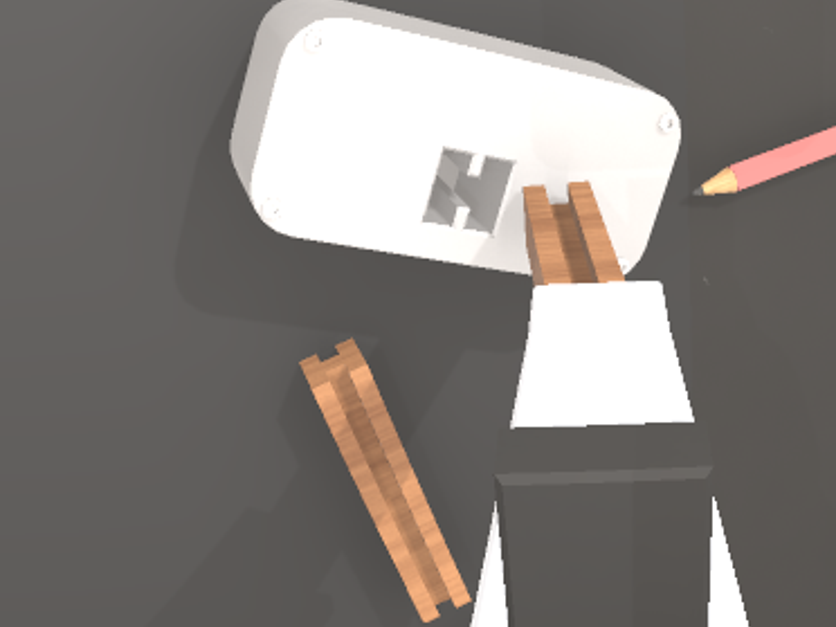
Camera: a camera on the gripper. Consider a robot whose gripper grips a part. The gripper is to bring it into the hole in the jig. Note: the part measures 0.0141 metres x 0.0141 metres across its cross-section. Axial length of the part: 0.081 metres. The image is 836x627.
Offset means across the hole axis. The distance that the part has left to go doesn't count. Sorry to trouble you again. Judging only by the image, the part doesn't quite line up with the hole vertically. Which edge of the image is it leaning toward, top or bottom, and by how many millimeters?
Bottom, 6.1 mm

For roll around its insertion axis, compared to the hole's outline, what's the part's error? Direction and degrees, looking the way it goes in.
Counterclockwise 21°

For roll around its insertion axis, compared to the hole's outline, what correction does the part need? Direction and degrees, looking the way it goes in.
Clockwise 21°

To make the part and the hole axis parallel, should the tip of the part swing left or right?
left

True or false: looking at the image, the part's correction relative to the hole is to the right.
False

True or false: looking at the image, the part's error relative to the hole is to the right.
True

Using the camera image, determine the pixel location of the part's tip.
[557, 214]

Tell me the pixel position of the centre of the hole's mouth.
[469, 193]

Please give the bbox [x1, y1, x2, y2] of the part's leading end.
[523, 181, 590, 246]

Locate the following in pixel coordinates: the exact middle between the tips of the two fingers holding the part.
[599, 352]

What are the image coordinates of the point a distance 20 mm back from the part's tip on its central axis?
[568, 254]

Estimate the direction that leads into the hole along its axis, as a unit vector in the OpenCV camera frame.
[-0.38, -0.33, 0.86]

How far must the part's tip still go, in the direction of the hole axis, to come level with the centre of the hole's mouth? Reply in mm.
3.5 mm

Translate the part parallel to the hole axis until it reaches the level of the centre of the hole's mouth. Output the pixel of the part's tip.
[550, 208]
